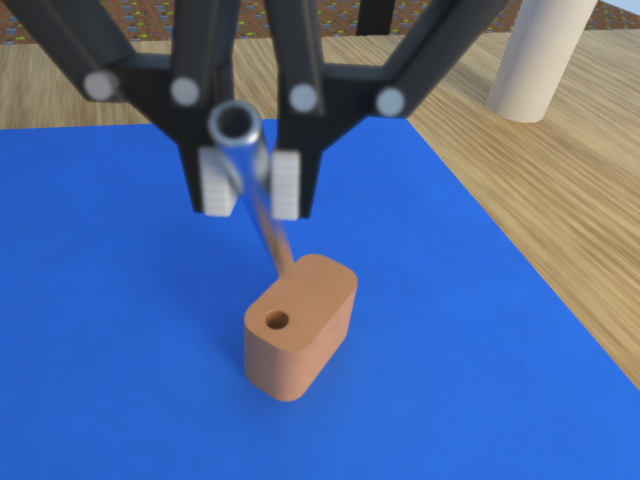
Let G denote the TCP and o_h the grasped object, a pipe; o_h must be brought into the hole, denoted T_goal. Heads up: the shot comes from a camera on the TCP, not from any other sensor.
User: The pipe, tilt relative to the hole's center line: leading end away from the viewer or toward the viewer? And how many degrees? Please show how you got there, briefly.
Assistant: If it were straight, the pipe would be seen about 45° from end-on
It's seen about 11° from end-on
Its tail end leans 45 - 11 = 34° toward the viewer, so its leading end points away from the viewer
Answer: away, 34 deg
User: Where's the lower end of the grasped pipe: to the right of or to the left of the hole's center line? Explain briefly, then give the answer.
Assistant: Leading end at [285, 269], hole at [276, 319]
Gap along the axis ≈ 15.8 mm
Pushed straight in, it lands at [283, 295]
Its miss has a component of 5.0 px to the right
Scale that way ≈ 2.39 px/mm
Offset = 5.0 / 2.39 = 2.1 mm
Answer: right
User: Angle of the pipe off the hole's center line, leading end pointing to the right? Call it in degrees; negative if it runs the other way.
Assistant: 5
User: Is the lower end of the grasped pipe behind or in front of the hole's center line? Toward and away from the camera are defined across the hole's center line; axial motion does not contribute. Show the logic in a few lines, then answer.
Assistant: Leading end at [285, 269], hole at [276, 319]
Gap along the axis ≈ 15.8 mm
Pushed straight in, it lands at [283, 295]
Its miss has a component of 24.1 px away from the viewer
Scale that way ≈ 1.84 px/mm
Offset = 24.1 / 1.84 = 13.1 mm
Answer: behind
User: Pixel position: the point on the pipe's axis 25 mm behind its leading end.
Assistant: [280, 256]
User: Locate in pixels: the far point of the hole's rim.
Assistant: [277, 310]
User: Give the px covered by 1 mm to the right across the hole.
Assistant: 2.5
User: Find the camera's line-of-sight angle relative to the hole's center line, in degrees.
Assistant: 39 deg
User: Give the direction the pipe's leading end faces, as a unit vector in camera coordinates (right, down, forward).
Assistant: [-0.01, 0.26, 0.96]
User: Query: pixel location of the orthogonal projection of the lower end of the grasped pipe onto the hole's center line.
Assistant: [278, 293]
